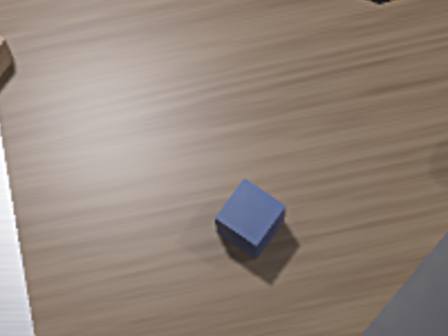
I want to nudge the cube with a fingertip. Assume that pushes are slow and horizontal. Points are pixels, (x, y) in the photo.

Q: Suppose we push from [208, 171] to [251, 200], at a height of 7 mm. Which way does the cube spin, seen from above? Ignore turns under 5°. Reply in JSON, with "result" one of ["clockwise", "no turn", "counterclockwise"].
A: {"result": "clockwise"}

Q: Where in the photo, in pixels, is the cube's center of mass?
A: [250, 219]
